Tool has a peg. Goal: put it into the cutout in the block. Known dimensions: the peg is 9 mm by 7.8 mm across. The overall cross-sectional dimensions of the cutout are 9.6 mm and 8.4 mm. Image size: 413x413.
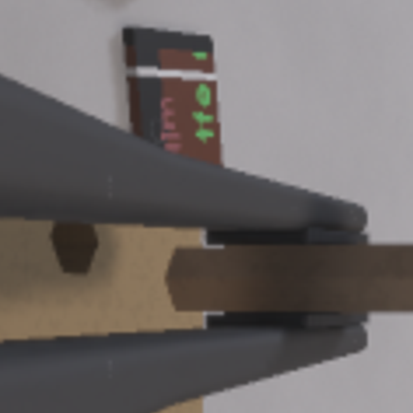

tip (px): (182, 278)
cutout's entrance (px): (75, 239)
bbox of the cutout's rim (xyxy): [51, 202, 97, 274]
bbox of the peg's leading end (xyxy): [165, 250, 198, 307]
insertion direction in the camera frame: [-0.92, 0.05, 0.38]
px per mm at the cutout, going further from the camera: 5.1
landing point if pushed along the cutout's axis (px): (119, 282)
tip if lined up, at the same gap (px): (139, 234)
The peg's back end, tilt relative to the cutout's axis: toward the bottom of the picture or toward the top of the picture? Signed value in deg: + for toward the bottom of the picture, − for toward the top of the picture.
2
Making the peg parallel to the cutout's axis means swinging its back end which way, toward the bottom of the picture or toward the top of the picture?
up
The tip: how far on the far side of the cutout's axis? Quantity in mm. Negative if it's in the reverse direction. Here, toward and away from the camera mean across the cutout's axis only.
8.7
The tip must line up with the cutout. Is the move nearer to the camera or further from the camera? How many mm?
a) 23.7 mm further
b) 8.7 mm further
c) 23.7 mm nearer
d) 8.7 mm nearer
d
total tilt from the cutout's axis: 3°
